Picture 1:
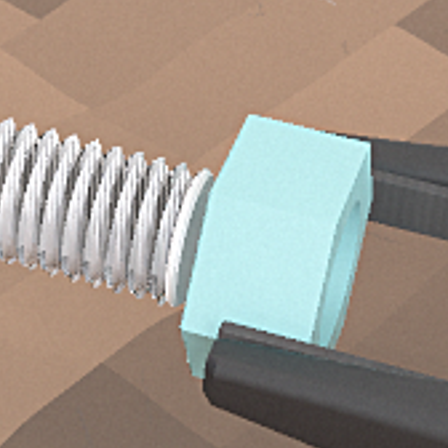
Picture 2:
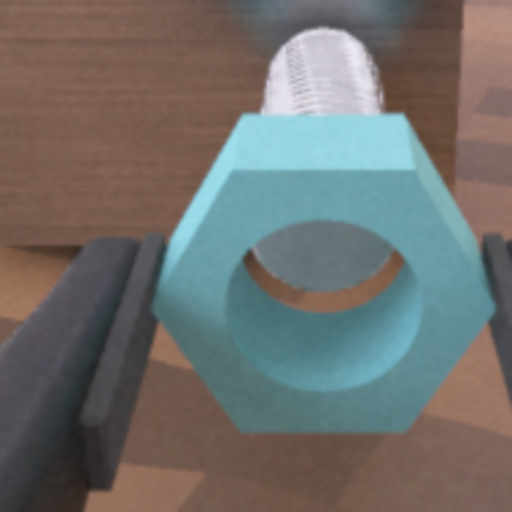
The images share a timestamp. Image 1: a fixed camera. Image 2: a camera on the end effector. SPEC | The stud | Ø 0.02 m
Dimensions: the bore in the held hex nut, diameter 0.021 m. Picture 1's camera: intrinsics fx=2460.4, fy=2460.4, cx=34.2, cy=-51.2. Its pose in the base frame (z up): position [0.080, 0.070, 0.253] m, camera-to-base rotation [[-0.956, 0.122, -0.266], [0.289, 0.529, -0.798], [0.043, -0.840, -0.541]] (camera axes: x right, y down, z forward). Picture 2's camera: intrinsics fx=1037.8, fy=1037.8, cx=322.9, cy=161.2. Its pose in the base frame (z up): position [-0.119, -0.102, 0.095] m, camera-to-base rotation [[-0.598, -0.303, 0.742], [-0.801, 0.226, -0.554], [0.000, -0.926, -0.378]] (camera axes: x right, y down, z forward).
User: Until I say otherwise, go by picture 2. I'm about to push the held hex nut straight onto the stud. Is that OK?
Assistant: Yes. It's lined up and straight, so slide it straight on.
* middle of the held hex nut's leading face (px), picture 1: x=219, y=245
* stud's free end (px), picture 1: x=196, y=240
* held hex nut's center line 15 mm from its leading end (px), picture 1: x=325, y=272
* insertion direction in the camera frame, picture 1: [-0.94, -0.22, 0.27]
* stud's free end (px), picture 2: x=323, y=227
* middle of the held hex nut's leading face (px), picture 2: x=323, y=237
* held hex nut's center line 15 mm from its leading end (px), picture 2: x=323, y=299
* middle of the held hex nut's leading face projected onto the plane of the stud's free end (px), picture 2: x=323, y=225
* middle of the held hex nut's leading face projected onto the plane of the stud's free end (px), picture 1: x=196, y=239
